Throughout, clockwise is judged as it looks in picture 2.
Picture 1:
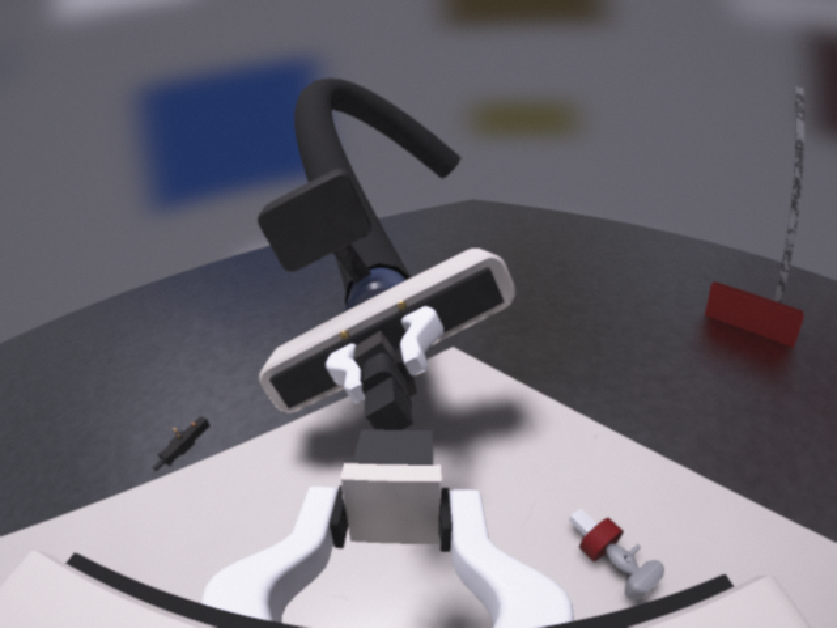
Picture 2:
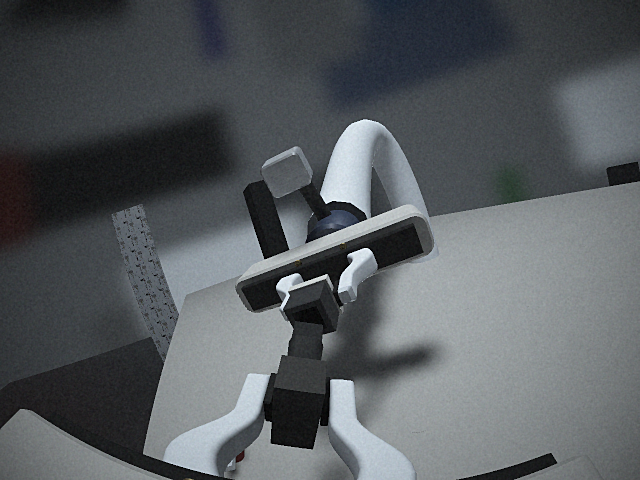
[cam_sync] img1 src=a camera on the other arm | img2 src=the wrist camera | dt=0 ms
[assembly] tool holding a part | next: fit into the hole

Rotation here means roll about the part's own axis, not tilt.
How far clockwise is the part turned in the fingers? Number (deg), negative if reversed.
6
